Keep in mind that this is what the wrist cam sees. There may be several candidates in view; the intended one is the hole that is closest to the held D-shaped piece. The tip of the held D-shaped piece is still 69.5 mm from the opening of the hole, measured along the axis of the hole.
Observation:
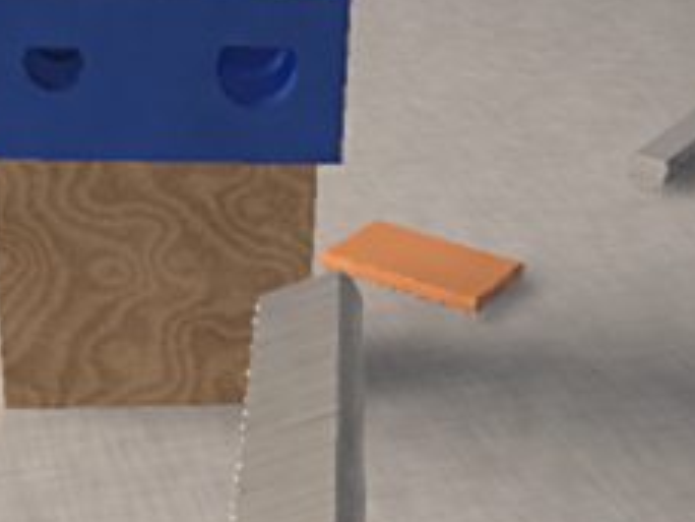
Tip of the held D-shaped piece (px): (310, 305)
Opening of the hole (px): (257, 69)
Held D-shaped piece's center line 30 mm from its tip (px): (302, 452)
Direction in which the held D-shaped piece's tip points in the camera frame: [-0.05, -0.55, 0.83]
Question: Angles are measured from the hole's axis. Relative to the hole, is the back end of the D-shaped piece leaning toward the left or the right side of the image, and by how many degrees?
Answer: Toward the left side, 8 degrees
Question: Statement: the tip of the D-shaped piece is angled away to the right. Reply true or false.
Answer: true
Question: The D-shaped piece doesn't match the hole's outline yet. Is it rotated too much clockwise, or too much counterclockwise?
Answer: It's rotated too much counterclockwise.
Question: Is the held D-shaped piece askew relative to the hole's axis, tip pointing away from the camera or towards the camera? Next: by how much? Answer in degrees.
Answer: Towards, 1°
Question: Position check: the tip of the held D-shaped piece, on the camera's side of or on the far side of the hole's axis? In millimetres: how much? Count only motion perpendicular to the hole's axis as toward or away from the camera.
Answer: Far side, 6.9 mm
